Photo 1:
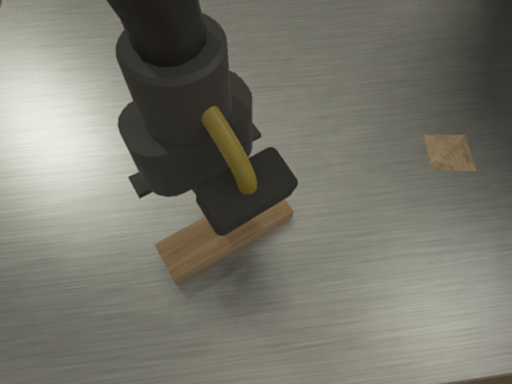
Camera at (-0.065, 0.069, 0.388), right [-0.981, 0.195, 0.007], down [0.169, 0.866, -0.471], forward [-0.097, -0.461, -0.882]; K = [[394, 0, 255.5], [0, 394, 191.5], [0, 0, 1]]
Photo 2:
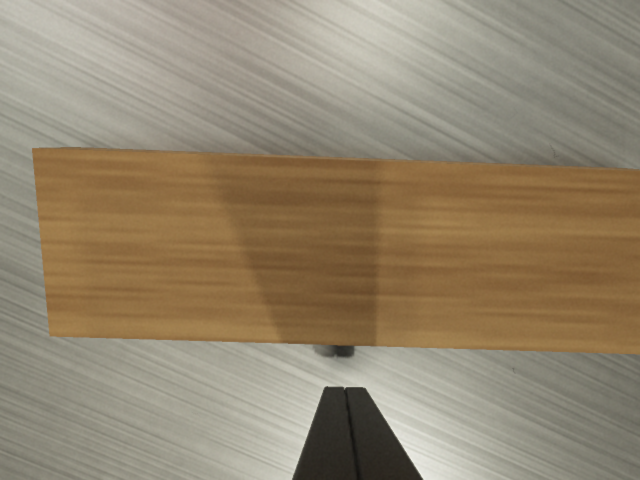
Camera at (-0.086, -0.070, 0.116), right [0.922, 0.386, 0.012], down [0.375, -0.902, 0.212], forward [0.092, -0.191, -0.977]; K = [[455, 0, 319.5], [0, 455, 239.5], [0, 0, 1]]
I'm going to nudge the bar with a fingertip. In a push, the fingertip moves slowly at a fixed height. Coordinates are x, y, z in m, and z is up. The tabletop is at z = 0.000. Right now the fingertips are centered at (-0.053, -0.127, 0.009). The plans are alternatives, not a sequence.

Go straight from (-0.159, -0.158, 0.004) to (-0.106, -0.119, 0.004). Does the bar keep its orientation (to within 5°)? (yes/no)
yes

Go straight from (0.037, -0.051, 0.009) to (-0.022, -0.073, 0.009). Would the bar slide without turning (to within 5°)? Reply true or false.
true

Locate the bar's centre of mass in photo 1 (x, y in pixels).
(225, 230)

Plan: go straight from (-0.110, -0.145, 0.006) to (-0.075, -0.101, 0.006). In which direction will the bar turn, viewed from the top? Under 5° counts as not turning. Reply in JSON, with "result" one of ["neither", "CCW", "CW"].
{"result": "CW"}

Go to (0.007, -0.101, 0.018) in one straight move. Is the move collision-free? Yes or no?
Yes

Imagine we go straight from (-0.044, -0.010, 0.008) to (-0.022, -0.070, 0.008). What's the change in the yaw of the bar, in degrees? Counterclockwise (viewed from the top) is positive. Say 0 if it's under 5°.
-14
